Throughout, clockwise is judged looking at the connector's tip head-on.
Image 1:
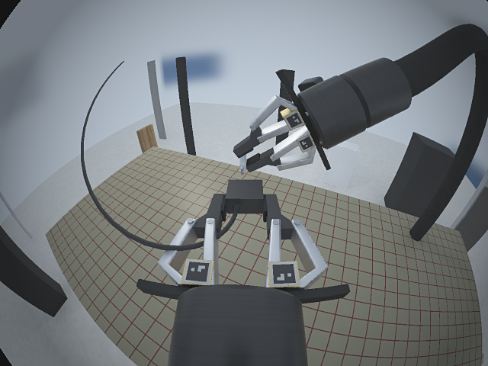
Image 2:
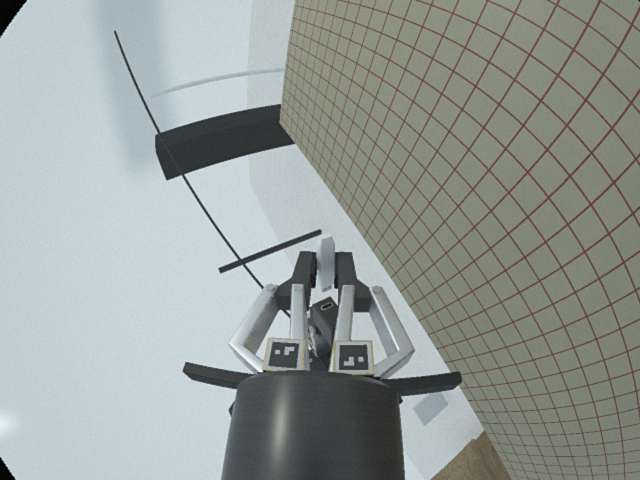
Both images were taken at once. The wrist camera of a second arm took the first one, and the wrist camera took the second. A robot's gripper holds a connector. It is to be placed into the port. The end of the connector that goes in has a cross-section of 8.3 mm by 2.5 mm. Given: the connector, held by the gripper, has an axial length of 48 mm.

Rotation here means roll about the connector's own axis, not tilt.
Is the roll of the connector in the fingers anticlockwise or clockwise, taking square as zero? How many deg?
31 deg clockwise

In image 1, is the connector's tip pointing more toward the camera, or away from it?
toward

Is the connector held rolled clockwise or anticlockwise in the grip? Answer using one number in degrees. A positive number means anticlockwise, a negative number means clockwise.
-31

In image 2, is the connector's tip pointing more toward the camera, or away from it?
away
